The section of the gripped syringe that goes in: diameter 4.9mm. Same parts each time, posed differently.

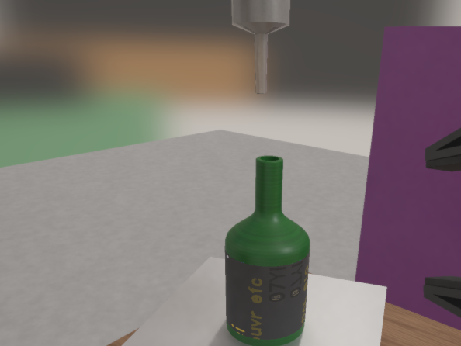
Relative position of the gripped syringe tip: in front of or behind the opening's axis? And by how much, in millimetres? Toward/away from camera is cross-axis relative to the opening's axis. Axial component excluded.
behind, 0.6 mm
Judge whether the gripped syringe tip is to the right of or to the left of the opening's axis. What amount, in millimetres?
left, 3.8 mm
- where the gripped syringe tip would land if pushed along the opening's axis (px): (260, 157)

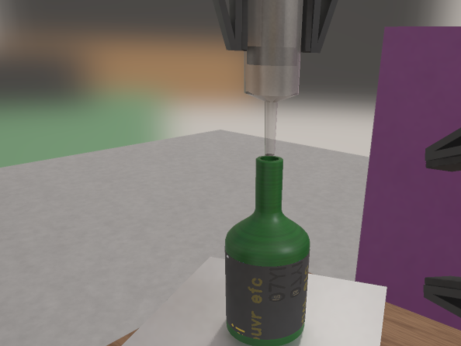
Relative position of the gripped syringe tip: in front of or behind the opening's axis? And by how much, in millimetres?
0.0 mm
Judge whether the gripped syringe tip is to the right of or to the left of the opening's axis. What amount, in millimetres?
0.0 mm
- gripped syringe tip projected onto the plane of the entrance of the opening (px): (269, 158)

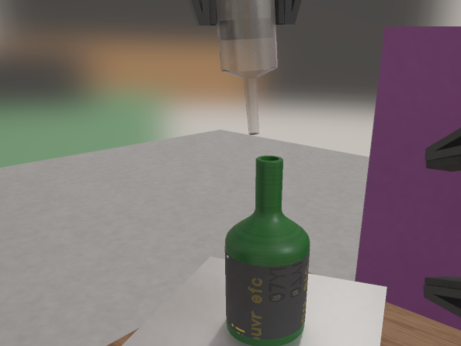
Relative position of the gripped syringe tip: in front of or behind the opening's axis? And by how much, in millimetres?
in front, 1.8 mm
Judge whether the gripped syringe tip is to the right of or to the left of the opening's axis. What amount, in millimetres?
left, 6.2 mm
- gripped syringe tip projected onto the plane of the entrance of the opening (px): (253, 159)

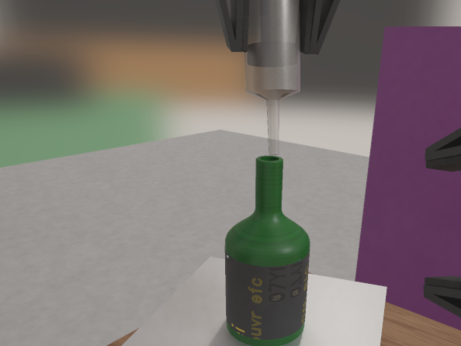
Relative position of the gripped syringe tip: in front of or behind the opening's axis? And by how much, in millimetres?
in front, 3.4 mm
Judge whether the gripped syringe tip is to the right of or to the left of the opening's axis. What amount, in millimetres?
right, 1.6 mm
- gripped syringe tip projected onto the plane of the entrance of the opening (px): (273, 160)

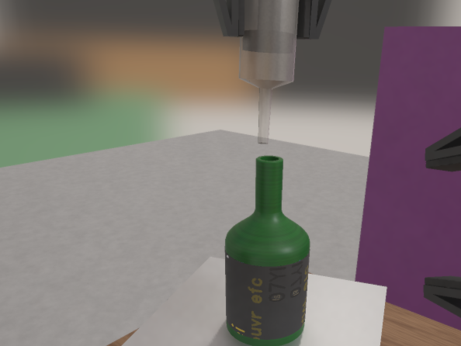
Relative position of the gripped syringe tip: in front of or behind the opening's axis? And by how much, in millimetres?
in front, 0.5 mm
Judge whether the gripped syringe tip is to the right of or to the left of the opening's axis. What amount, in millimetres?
left, 2.7 mm
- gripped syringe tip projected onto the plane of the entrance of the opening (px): (262, 158)

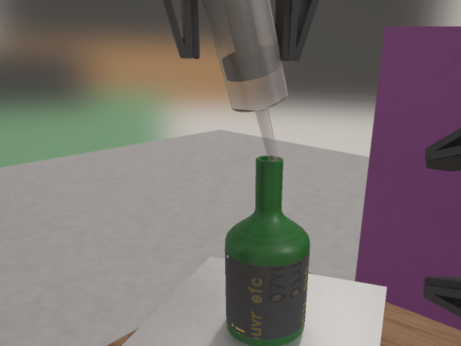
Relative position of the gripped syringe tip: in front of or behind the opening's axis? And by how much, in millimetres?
in front, 5.9 mm
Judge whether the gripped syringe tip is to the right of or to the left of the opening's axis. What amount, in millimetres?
right, 1.5 mm
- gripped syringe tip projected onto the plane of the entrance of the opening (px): (273, 162)

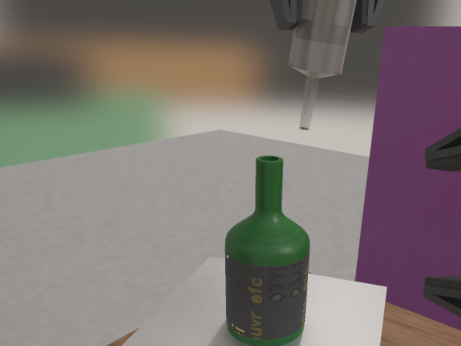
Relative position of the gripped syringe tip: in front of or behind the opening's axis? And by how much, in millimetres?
behind, 9.8 mm
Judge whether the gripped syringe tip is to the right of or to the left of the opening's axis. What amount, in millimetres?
right, 13.3 mm
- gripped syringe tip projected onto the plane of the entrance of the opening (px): (302, 154)

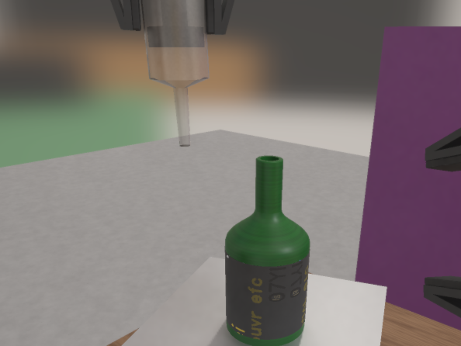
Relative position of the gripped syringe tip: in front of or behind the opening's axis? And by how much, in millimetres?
in front, 7.6 mm
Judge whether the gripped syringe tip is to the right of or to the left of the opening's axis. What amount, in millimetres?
left, 31.8 mm
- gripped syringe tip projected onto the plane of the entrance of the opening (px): (186, 163)
